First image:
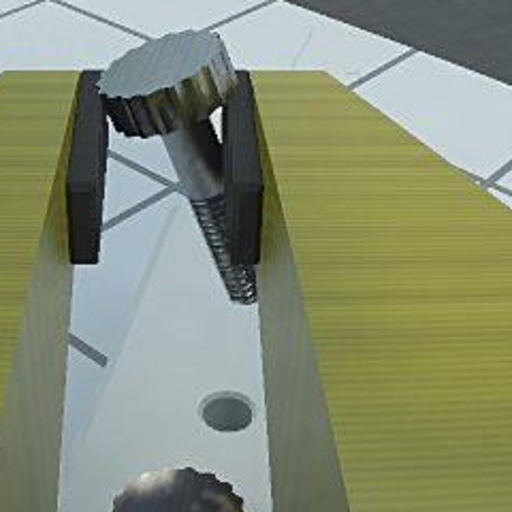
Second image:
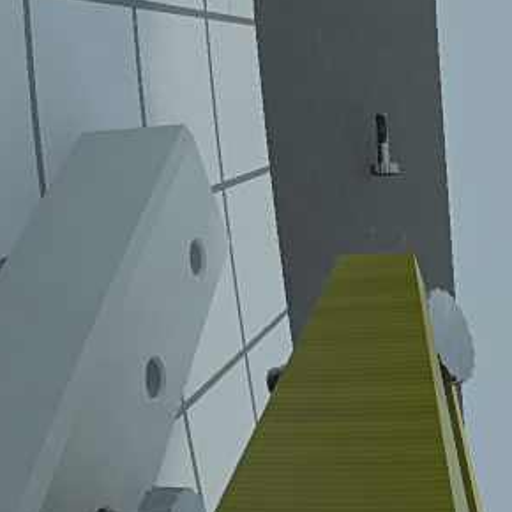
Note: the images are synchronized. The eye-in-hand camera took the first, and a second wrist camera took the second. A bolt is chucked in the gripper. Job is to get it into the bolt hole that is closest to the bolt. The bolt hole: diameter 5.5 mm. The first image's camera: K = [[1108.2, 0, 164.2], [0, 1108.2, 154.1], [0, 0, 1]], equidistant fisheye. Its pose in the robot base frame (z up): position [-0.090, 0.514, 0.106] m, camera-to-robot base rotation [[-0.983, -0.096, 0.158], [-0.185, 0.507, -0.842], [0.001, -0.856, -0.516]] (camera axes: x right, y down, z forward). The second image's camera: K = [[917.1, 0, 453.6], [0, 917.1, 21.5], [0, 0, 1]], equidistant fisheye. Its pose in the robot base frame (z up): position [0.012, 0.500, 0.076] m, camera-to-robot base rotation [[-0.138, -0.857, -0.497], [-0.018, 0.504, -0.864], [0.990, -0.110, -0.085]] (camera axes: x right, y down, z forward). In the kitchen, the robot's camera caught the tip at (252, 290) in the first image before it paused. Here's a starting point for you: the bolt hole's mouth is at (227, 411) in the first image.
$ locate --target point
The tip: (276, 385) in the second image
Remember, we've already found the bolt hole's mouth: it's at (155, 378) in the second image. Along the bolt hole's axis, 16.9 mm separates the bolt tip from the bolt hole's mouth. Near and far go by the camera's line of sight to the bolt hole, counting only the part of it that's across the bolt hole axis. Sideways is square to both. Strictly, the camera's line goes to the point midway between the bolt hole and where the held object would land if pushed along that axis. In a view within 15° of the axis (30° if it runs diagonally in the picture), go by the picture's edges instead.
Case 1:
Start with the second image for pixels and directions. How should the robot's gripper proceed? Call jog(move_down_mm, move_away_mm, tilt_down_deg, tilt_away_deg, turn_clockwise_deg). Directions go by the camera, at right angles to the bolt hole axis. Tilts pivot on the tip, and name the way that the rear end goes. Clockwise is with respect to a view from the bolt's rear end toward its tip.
jog(-0.9, -1.6, 11, 17, 0)

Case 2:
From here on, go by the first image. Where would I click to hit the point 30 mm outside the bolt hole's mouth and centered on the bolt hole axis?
(238, 178)

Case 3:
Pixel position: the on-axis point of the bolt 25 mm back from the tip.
(164, 75)

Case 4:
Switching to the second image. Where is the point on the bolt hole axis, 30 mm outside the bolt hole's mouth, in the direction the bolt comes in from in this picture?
(370, 374)

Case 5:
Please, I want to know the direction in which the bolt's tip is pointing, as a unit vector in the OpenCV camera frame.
[-0.88, 0.39, 0.27]

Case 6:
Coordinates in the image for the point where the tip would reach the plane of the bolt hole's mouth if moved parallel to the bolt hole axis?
(160, 385)

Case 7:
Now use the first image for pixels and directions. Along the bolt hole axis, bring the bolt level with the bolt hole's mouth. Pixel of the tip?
(244, 411)
